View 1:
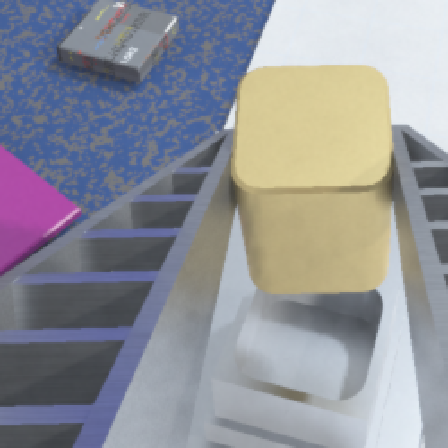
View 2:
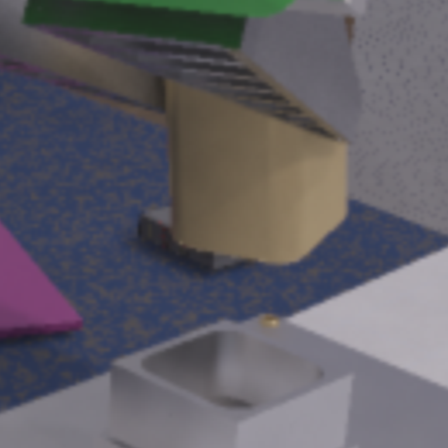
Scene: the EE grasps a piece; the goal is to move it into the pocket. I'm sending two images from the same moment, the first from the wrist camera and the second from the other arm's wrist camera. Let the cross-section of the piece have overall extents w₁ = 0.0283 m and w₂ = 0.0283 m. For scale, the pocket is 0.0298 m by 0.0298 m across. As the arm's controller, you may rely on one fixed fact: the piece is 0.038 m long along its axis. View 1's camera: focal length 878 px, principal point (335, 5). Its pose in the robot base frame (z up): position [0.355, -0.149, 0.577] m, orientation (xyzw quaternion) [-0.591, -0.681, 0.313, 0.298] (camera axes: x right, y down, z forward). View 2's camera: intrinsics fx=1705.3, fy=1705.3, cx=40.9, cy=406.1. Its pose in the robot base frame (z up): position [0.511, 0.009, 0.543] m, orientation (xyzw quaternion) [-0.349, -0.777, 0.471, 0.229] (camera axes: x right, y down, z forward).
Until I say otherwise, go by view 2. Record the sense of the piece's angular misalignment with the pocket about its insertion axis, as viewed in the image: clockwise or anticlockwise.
anticlockwise

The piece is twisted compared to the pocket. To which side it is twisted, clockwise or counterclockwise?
Counterclockwise

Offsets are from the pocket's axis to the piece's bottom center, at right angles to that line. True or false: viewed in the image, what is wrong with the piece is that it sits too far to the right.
True

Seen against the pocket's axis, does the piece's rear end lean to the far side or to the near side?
Near side

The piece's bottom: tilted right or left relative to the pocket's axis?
Right

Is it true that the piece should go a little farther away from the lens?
No

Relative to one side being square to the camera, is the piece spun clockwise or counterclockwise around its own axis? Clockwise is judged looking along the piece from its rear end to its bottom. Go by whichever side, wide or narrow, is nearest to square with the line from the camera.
Clockwise
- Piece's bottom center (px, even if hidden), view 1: (318, 231)
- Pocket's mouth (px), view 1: (310, 327)
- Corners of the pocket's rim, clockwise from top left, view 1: (268, 258), (388, 287), (359, 407), (225, 371)
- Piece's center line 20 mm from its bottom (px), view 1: (315, 177)
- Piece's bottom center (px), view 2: (259, 227)
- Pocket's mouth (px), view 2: (231, 367)
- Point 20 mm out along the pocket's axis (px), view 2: (239, 276)
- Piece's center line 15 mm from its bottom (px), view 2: (257, 156)
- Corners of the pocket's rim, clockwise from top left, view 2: (127, 362), (227, 325), (336, 372), (237, 415)
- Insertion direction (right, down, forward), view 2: [-0.03, 0.89, 0.45]
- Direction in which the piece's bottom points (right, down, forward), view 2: [0.08, 0.86, 0.51]
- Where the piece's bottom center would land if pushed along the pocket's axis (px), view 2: (247, 361)
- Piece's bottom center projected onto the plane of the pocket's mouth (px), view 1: (315, 308)
